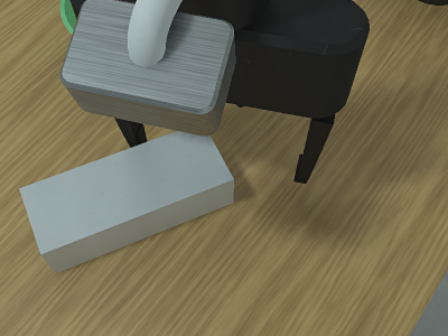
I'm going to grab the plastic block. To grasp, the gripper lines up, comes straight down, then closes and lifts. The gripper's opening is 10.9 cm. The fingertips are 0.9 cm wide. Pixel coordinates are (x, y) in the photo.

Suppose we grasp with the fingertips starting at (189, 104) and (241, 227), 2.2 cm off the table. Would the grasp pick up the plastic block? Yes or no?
Yes
